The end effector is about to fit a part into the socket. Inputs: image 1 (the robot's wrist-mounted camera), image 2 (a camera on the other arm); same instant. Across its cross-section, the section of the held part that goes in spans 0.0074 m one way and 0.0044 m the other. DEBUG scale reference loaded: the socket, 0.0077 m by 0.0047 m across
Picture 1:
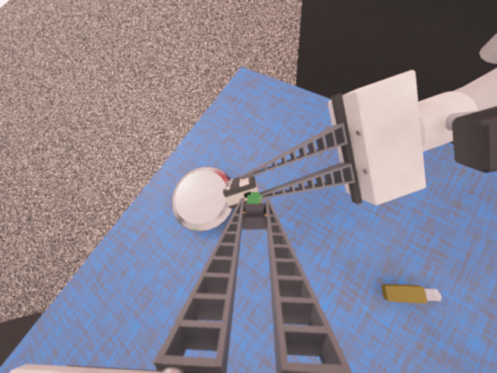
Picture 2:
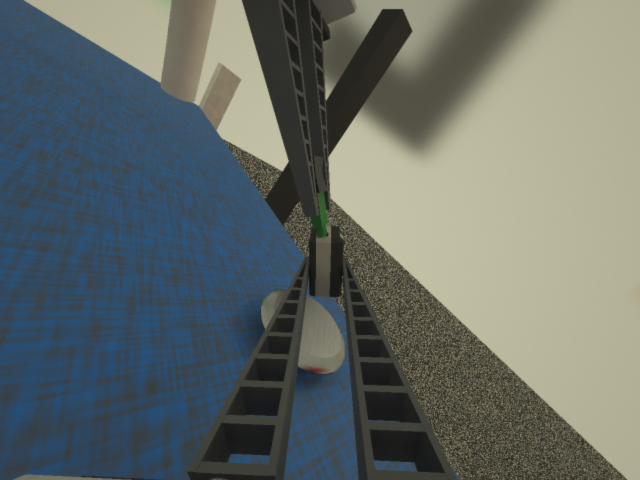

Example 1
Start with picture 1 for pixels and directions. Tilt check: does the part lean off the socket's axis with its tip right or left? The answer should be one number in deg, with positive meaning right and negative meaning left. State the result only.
2

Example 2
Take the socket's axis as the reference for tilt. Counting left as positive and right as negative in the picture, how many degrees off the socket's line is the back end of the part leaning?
2°

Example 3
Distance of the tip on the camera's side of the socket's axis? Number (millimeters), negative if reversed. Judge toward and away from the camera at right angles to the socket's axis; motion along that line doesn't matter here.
1

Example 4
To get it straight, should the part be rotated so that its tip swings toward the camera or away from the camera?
Away from the camera

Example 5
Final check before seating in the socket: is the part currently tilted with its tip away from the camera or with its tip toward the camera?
It is tilted with its tip 11° toward the camera.

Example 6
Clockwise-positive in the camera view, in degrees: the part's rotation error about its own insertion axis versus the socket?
15°

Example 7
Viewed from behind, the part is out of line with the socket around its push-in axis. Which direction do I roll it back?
Counterclockwise
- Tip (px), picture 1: (255, 194)
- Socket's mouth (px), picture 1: (248, 194)
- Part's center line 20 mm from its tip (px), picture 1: (254, 207)
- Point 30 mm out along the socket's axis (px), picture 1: (247, 208)
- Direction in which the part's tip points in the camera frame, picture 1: [0.04, -0.43, 0.90]
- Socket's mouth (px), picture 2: (324, 234)
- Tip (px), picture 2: (322, 235)
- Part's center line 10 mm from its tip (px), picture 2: (319, 217)
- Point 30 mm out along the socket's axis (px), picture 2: (325, 178)
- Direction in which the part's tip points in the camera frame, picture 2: [0.15, 0.96, 0.23]
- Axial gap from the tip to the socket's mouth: 1 mm
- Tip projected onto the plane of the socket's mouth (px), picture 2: (322, 237)
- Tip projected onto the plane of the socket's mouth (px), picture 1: (255, 193)
